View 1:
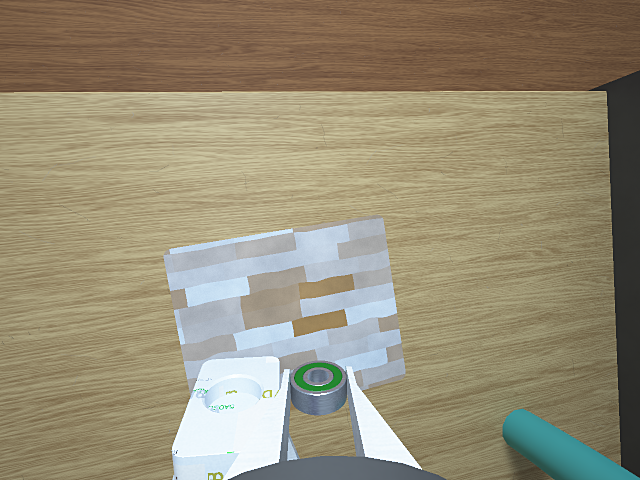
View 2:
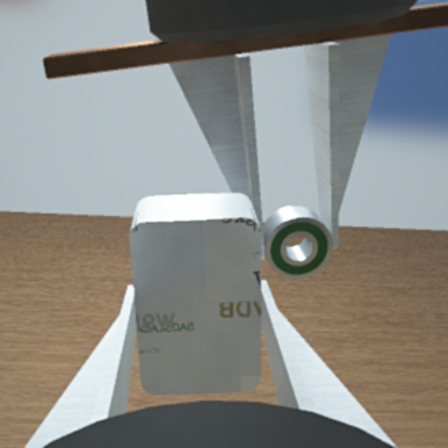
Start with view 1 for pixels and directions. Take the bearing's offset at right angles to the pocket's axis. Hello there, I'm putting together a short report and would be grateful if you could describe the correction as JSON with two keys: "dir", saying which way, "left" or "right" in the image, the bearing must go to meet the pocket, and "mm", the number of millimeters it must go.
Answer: {"dir": "left", "mm": 32.3}
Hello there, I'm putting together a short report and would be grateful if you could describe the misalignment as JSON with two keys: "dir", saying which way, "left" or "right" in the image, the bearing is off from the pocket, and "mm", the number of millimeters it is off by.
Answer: {"dir": "right", "mm": 32.3}
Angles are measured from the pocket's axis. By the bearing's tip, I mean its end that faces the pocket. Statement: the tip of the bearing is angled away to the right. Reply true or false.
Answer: true
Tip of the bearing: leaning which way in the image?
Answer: Right
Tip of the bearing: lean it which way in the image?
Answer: Left
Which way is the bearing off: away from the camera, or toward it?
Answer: toward
